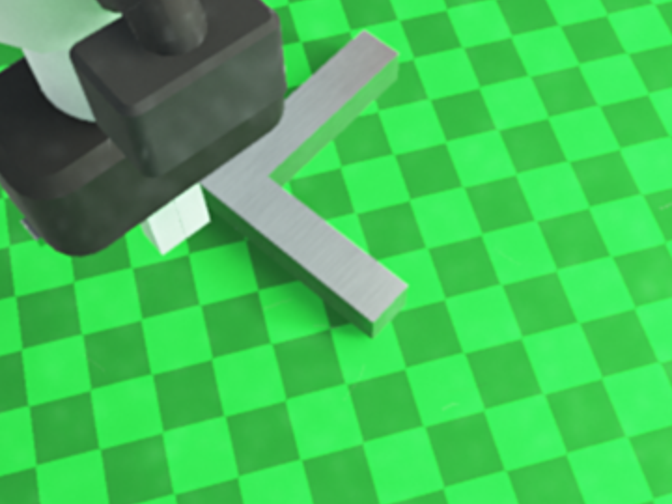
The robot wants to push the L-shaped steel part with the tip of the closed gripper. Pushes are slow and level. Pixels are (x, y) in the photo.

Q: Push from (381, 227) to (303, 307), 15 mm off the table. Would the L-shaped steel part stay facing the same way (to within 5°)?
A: No.
